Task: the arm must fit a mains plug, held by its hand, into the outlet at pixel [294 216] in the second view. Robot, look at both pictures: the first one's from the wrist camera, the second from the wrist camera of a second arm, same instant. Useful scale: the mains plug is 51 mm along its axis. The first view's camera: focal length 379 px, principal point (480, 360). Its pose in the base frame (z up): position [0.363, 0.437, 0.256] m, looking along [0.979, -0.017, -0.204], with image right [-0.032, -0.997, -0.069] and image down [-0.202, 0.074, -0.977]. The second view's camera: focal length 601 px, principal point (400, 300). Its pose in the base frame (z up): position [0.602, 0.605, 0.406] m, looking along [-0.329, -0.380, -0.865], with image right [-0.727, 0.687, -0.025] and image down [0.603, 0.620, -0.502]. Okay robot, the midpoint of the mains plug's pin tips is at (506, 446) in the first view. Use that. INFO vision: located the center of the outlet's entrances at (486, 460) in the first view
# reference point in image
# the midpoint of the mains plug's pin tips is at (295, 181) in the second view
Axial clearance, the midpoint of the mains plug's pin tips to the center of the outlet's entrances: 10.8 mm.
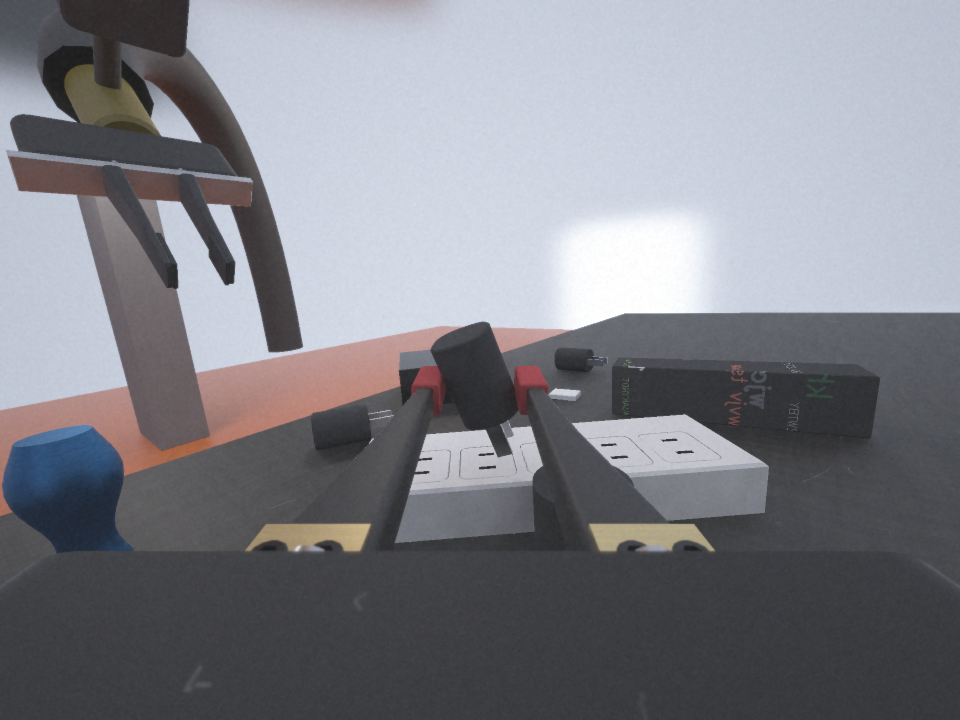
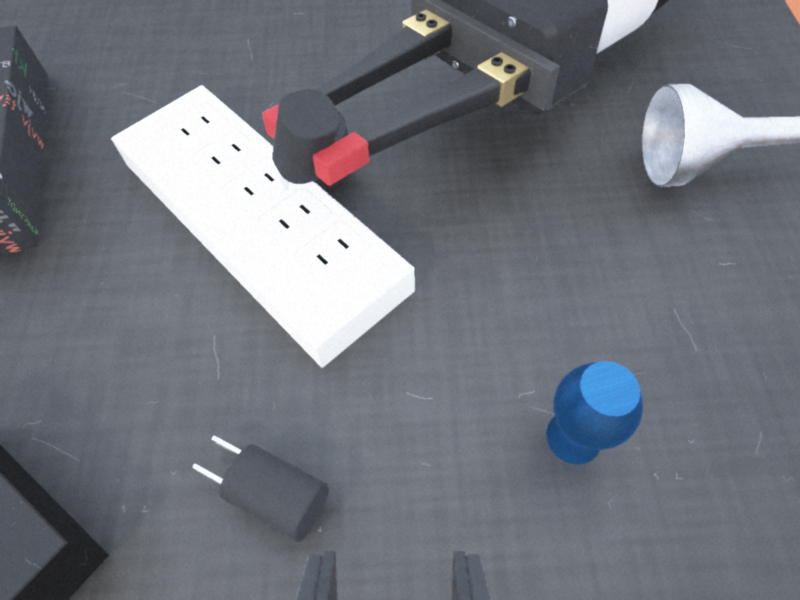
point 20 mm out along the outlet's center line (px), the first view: (483, 418)
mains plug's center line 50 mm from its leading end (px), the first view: (461, 338)
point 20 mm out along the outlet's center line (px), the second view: (286, 189)
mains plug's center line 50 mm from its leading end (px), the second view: (309, 114)
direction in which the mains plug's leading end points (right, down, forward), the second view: [-0.27, 0.36, 0.90]
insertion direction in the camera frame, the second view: [0.03, 0.50, 0.86]
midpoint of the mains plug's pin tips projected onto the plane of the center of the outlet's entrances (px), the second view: (299, 195)
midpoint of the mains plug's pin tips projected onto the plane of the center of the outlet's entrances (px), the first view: (507, 469)
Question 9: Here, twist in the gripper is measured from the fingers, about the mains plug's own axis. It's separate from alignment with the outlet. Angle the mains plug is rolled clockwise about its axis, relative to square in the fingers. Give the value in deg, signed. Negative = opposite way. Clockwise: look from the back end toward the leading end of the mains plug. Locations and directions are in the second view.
7
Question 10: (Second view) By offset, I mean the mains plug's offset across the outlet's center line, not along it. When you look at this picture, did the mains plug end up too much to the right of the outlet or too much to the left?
right
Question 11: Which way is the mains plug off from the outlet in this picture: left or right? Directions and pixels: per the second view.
right
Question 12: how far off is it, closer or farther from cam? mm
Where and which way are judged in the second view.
farther, 12 mm
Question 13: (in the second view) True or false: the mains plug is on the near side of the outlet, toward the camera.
False
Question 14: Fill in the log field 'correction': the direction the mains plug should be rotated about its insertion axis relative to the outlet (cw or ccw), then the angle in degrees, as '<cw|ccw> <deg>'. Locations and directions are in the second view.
ccw 11
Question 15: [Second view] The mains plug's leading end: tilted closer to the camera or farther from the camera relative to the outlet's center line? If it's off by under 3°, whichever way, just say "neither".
farther
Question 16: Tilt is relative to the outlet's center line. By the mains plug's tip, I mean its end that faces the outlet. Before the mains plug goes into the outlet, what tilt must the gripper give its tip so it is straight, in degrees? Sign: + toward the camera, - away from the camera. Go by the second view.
+13°
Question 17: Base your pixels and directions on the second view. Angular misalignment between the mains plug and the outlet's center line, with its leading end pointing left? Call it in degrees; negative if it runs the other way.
14
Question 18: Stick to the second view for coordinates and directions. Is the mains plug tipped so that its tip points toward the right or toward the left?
Its tip points toward the left.
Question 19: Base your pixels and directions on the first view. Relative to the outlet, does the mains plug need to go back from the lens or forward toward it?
Back from the lens, 9 mm.
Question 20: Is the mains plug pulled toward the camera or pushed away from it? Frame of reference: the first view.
pulled
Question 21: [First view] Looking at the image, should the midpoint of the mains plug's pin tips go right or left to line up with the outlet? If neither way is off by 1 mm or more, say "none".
left
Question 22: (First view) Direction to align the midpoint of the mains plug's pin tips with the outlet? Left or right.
left
